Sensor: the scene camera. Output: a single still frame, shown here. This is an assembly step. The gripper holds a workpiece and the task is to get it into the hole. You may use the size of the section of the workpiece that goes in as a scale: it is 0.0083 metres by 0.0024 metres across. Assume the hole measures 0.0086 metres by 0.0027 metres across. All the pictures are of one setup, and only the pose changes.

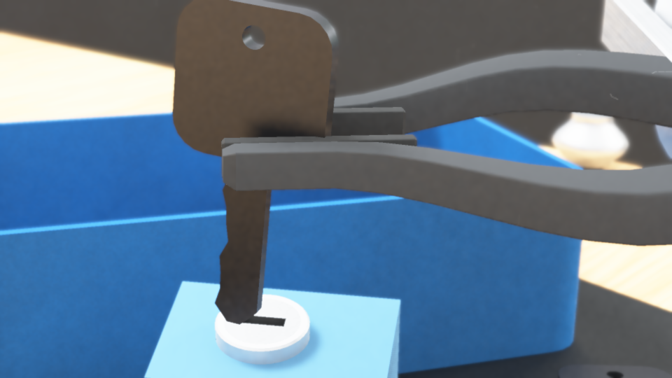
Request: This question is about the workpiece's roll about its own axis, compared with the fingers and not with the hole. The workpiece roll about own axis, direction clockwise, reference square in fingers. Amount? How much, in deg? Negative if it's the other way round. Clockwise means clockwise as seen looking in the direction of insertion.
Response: +24.9
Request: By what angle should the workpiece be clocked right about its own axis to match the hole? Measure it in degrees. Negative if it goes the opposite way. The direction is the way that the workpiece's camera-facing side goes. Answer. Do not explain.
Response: +11.3
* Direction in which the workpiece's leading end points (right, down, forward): [-0.09, 0.92, 0.38]

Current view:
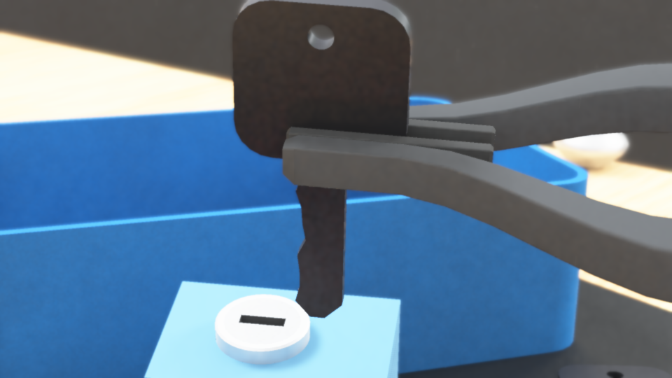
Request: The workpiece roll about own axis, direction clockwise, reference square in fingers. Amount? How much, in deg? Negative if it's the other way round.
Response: 0.0
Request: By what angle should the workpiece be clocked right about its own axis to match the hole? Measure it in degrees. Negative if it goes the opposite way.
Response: +0.3
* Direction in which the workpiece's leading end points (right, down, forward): [-0.02, 0.85, 0.52]

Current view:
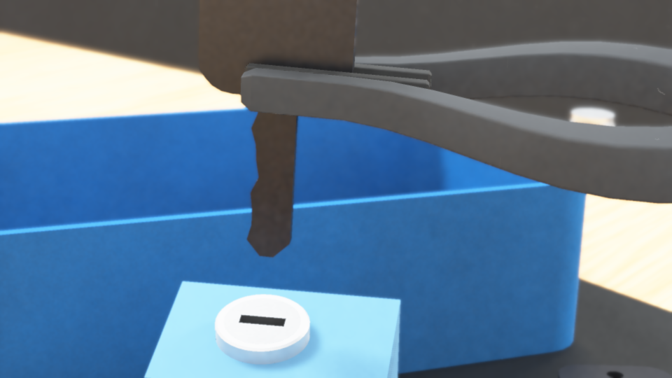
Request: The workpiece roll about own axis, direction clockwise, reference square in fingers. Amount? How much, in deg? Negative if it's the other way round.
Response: 0.0
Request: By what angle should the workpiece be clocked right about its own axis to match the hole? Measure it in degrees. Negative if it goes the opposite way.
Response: -0.2
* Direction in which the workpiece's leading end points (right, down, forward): [-0.06, 0.93, 0.37]

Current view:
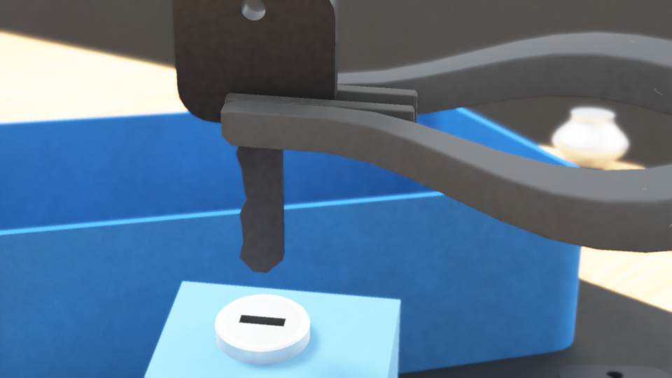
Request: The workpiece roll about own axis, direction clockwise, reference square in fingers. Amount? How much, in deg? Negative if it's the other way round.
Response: 0.0
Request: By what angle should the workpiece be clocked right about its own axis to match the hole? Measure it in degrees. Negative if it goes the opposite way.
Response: 0.0
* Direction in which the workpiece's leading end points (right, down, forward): [-0.01, 0.86, 0.52]

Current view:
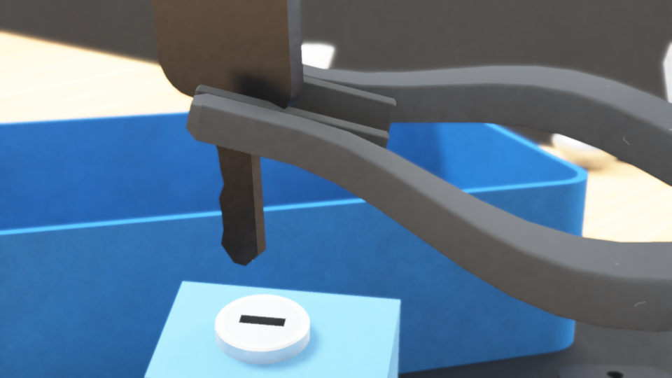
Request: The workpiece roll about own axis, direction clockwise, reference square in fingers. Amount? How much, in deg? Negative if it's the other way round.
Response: +25.0
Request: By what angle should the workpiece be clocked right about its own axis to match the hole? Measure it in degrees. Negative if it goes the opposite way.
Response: +25.0
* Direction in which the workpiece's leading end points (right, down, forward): [0.03, 0.88, 0.47]

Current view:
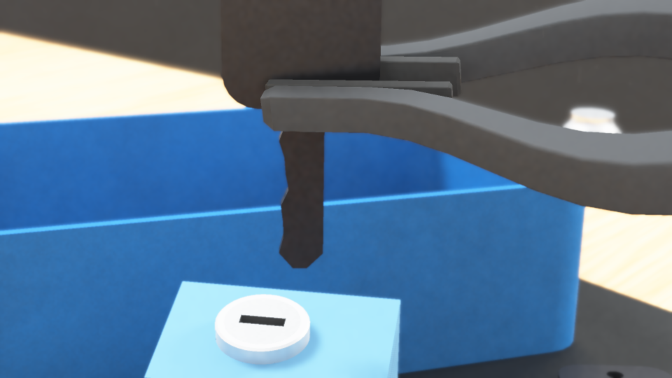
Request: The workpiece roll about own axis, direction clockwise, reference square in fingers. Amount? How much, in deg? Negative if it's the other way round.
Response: -13.2
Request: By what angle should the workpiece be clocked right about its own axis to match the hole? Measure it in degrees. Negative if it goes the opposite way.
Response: -8.7
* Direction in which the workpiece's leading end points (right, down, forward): [-0.02, 0.92, 0.39]
